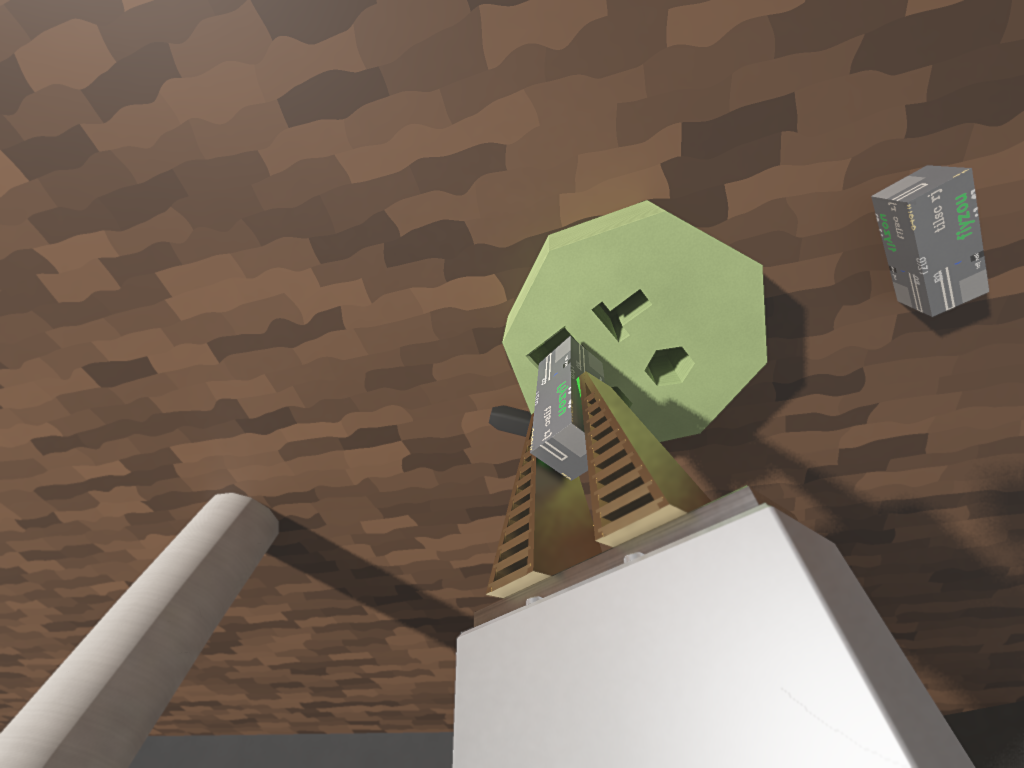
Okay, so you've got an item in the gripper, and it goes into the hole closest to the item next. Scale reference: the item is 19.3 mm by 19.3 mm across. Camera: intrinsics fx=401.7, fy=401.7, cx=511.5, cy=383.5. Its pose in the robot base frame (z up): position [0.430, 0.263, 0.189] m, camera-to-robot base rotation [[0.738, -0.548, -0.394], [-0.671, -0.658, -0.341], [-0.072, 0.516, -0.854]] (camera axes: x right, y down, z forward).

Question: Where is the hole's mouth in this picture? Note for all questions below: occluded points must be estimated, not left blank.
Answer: (561, 358)
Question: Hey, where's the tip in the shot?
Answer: (570, 363)
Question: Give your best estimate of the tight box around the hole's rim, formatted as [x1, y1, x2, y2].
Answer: [528, 328, 593, 386]
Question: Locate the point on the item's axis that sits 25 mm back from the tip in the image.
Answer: (570, 399)
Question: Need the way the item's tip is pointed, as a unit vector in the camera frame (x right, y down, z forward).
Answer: [0.11, -0.60, 0.79]
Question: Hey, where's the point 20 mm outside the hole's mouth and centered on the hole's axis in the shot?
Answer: (562, 382)
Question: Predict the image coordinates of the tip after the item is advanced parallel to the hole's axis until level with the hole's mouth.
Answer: (569, 359)
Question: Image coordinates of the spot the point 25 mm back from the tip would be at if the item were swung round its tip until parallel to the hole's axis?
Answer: (573, 394)
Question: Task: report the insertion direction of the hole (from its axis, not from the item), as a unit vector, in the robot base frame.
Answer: [0.00, 0.00, -1.00]
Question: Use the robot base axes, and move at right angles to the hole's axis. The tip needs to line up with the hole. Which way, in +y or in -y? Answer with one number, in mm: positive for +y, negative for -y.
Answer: 2.9
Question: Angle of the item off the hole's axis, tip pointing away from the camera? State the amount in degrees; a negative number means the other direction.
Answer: -6
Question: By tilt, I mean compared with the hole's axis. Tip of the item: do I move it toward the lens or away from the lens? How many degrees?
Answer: Away from the lens, 6°
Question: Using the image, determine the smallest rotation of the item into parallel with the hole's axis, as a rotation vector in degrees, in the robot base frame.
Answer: [-3, 6, 0]
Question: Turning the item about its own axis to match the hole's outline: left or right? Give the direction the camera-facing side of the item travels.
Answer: Right
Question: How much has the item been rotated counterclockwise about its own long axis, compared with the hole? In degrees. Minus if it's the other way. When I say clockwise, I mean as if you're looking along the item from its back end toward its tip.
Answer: 7
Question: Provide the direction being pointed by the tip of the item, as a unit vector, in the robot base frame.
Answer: [0.10, 0.05, -0.99]
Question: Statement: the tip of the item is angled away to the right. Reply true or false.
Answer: true
